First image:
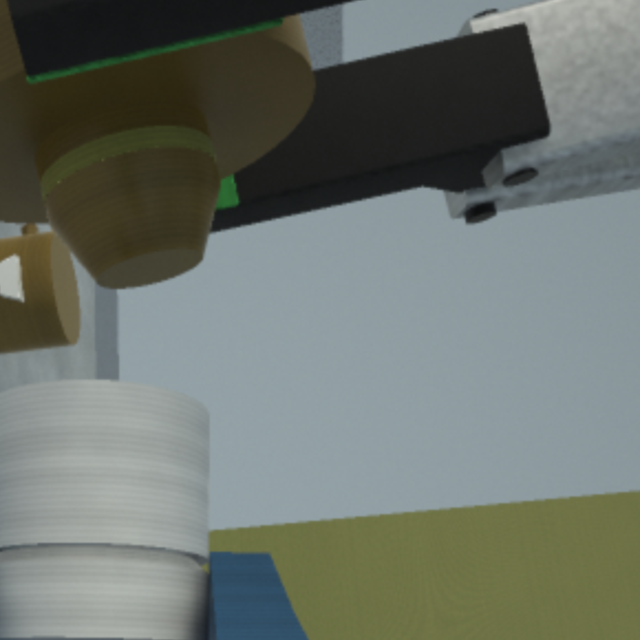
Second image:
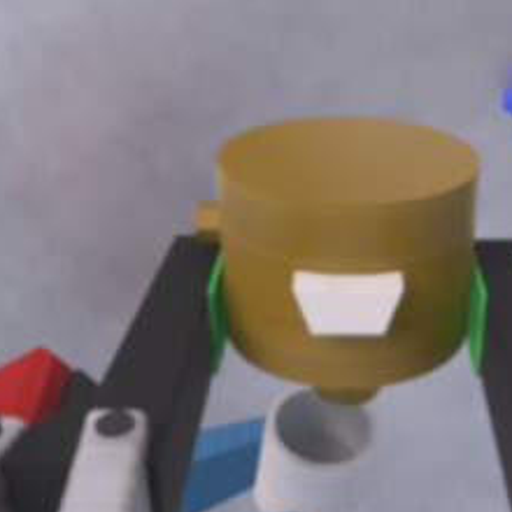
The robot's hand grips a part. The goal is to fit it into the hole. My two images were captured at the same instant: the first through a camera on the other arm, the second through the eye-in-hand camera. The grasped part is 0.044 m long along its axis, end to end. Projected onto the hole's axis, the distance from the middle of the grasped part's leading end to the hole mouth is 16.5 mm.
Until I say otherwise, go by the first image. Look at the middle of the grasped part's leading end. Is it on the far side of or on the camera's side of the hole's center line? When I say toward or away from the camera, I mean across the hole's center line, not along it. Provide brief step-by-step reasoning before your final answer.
The first image: tip at (150,269), hole at (97,415)
The second image: tip at (347,388), hole at (323,424)
Let g be the gap along the axis, d the offset away from the first image's camera, and s the offset to the right in the first image
s ≈ 5.0 mm
In the first image it looks 15.3 mm out along the axis: 0.96 g - 0.28 d + 0.01 s = 15.3
In the second image it looks 2.8 mm across the axis (right is positive): 0.98 d + 0.18 s = 2.8
Solving: g = 16.5 mm, d = 1.9 mm
So: far side
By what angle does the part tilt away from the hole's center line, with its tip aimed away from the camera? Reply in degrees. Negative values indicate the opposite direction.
8
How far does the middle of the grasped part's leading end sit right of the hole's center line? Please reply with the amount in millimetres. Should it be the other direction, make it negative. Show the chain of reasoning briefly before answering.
Tip at (150,269), hole at (97,415)
Gap along the axis ≈ 16.5 mm
Pushed straight in, it lands at (147,422)
Its miss has a component of 49.8 px right
Scale that way ≈ 9.93 px/mm
Offset = 49.8 / 9.93 = 5.0 mm
So: 5.0
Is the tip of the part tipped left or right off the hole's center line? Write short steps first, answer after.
Tip at (150,269)
20 mm back along its center line: (107,84)
If it were straight, that would be at (152,96)
The difference has a component of 46.1 px left
At about 9.39 px/mm, that's 46.1 / 9.39 = 4.9 mm
Its tail end leans asin(4.9 / 20) = 14° that way, so its tip points right
So: right
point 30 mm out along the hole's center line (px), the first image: (104,139)
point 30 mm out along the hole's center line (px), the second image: (348,313)
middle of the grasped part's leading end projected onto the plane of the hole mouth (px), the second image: (333,445)
